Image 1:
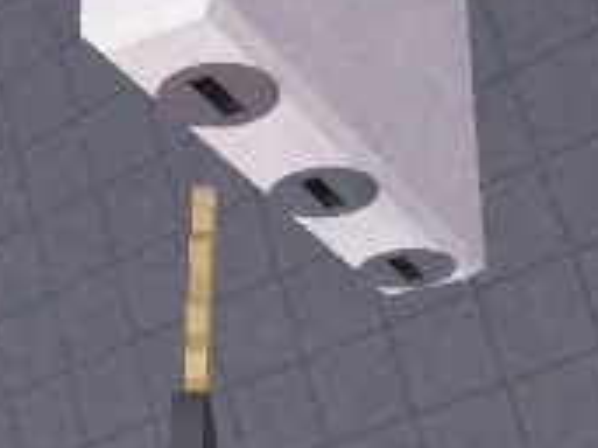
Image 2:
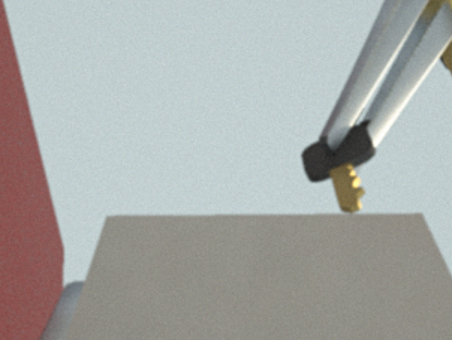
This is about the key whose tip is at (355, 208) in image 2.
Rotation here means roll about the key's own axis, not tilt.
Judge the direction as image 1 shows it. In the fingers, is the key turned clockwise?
no
